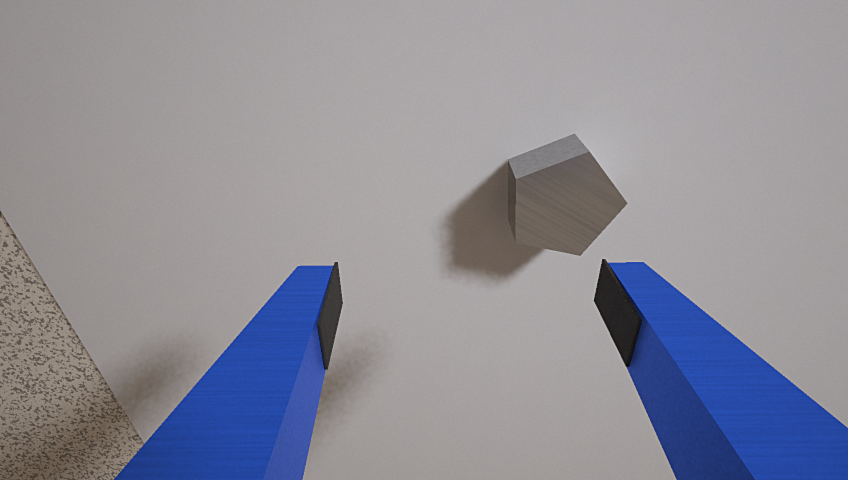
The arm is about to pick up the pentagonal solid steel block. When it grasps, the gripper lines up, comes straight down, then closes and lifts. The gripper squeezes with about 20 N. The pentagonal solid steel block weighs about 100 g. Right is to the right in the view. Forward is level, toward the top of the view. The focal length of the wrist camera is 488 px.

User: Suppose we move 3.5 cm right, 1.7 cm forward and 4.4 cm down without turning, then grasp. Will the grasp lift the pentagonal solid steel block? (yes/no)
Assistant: no

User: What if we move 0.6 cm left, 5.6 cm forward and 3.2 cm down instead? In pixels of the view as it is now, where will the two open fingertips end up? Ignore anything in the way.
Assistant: (315, 10) and (574, 7)

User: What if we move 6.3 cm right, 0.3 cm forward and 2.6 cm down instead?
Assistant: (577, 218) and (795, 215)
